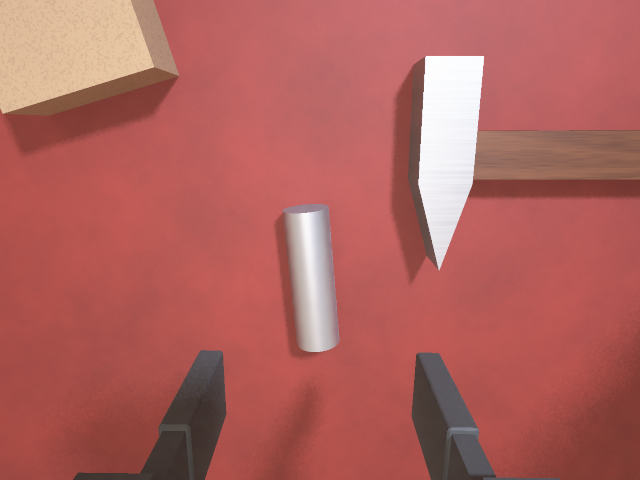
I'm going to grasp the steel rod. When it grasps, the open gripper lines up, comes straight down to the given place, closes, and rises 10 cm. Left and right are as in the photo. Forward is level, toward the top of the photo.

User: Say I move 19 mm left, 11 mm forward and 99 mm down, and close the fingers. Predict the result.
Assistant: It's held firmly, and lifts cleanly.
